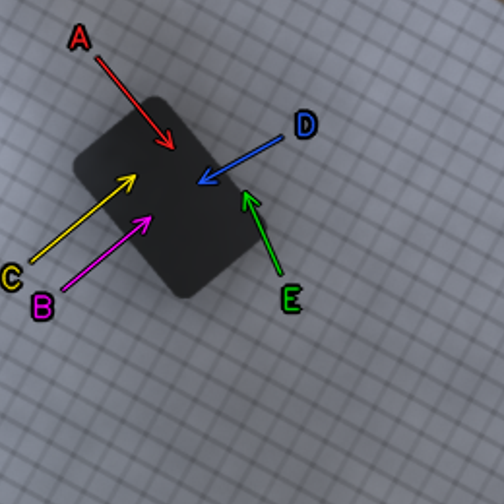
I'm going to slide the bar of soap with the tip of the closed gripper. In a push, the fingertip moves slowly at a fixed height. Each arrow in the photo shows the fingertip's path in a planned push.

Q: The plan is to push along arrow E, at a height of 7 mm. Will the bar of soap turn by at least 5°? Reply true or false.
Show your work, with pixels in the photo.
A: The push goes from (280, 273) to (245, 193).
In the photo, it goes mostly up.
The center of mass is at (170, 198).
The push's line passes right of the center of mass.
Pushing up, right of the center of mass, turns it counterclockwise.
Answer: true
